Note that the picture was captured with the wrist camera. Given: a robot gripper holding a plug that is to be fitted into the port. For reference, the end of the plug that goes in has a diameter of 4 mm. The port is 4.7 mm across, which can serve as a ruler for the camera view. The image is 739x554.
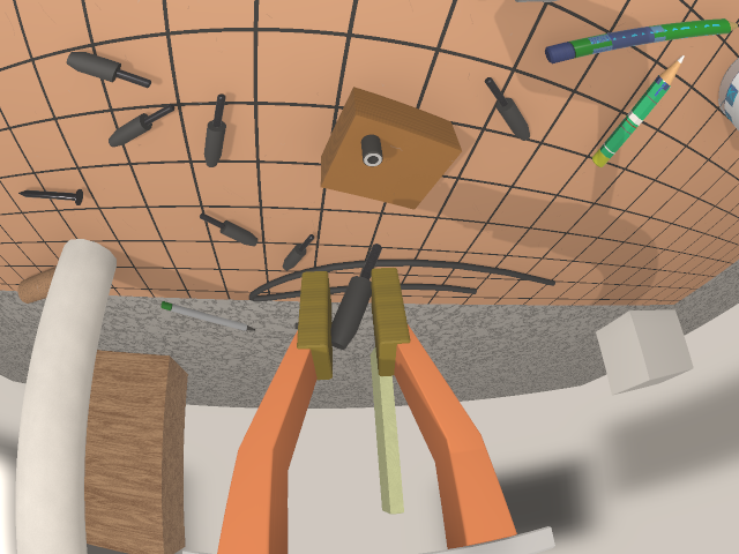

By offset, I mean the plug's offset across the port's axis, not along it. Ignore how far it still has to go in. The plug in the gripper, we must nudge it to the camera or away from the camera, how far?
To the camera, 17 mm.

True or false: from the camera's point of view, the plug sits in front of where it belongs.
False

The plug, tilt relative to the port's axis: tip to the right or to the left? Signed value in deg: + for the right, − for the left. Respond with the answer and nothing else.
23

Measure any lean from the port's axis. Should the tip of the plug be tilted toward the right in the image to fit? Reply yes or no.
no

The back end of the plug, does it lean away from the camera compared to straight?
No

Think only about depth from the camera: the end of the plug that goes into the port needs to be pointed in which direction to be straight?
Toward the camera

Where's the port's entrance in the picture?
[372, 159]

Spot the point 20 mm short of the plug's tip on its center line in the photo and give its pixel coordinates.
[360, 287]

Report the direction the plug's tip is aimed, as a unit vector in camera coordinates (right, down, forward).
[0.33, -0.83, 0.44]

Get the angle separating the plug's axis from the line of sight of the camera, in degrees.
57

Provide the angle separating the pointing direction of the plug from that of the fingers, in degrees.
29

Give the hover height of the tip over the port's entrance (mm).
32

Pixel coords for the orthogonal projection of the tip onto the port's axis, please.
[379, 219]

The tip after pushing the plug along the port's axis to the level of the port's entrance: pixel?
[371, 187]
